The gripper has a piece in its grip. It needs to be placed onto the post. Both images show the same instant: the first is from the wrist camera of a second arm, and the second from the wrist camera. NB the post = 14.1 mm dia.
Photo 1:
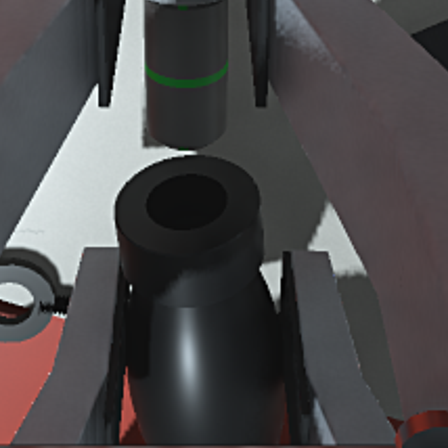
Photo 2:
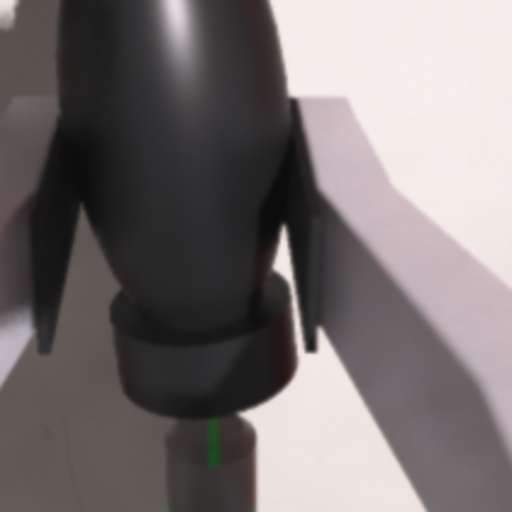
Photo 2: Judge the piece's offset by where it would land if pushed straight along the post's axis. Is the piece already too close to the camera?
Yes
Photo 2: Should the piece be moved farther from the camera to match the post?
Yes
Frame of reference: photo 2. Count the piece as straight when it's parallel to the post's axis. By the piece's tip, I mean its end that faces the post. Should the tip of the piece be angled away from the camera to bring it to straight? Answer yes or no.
yes
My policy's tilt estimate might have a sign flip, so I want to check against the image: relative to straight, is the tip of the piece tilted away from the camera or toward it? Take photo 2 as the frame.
The tip is tilted toward the camera.
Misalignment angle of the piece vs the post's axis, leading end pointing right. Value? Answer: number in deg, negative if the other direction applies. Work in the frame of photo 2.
5.3
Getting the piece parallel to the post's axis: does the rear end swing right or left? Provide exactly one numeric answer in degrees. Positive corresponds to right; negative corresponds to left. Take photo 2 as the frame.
5.3
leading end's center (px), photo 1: [186, 201]
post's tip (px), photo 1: [186, 133]
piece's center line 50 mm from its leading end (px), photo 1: [211, 405]
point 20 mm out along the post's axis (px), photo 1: [187, 228]
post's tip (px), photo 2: [210, 425]
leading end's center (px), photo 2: [209, 369]
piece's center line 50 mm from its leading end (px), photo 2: [165, 34]
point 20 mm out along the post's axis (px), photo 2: [207, 309]
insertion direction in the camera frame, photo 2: [0.02, 0.93, 0.37]
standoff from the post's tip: 11.9 mm
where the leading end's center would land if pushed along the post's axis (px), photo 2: [210, 437]
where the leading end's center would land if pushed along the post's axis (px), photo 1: [186, 143]
